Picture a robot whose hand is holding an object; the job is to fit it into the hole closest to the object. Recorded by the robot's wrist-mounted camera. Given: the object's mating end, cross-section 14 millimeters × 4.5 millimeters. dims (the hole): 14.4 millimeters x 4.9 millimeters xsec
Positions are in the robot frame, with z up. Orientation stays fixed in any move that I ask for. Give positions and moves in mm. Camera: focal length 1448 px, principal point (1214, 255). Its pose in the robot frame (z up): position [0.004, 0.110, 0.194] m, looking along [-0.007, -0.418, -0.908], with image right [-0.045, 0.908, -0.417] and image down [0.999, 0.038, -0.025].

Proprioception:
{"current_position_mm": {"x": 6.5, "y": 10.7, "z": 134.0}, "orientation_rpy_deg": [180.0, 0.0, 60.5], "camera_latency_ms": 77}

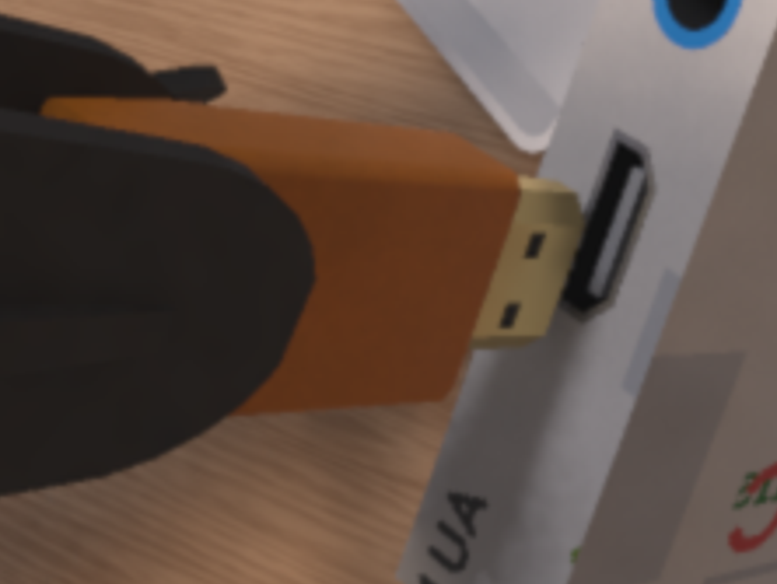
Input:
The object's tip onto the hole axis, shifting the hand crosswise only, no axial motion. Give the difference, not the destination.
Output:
{"x": -3.2, "y": 4.6, "z": 0.0}
